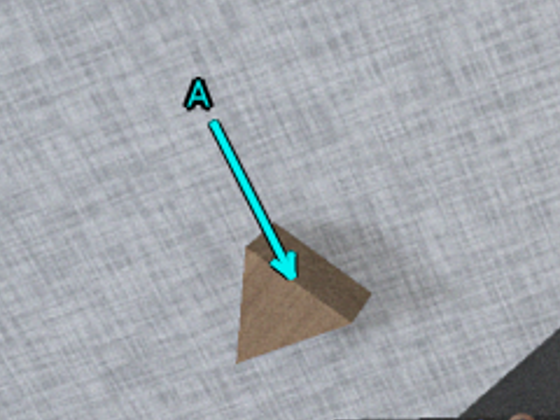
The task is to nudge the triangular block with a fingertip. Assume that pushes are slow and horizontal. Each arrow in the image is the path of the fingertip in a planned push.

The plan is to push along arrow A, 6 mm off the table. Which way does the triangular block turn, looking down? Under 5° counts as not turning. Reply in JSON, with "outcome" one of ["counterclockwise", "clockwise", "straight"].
{"outcome": "straight"}

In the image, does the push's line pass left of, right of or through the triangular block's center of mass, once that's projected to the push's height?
Through it

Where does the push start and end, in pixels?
From (213, 123) to (291, 275)
